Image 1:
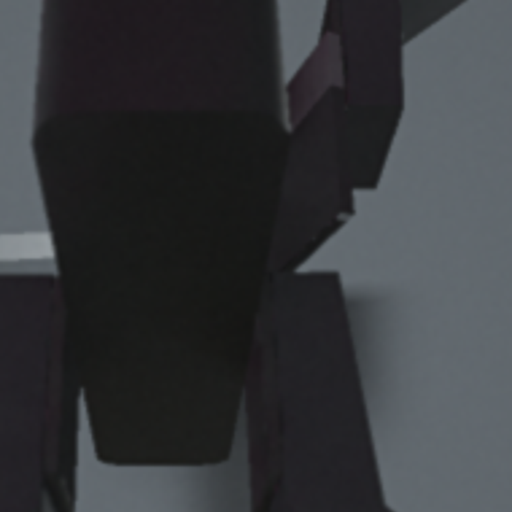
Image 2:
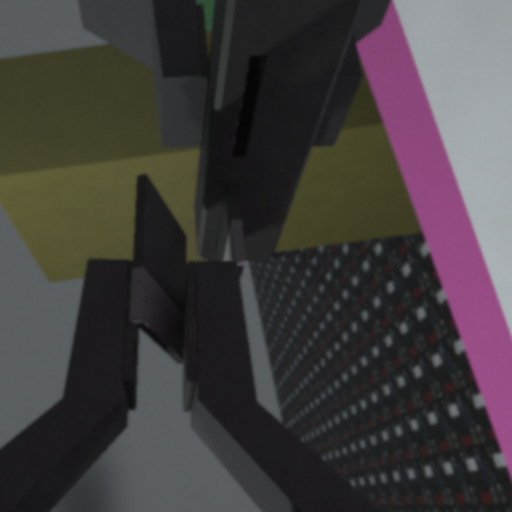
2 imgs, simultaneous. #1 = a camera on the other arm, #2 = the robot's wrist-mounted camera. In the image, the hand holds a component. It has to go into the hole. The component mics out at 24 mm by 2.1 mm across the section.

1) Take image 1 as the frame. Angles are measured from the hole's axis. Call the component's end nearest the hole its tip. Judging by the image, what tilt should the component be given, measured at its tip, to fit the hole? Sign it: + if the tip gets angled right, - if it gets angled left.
2°

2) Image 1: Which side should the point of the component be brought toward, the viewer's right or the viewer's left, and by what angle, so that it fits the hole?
The viewer's right, 2°

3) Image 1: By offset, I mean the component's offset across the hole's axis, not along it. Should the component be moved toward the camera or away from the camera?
toward the camera

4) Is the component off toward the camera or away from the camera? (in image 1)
away from the camera

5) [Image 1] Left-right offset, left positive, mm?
-12.3 mm

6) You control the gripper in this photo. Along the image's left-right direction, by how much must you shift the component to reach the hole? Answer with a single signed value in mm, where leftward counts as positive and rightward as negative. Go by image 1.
+12.3 mm
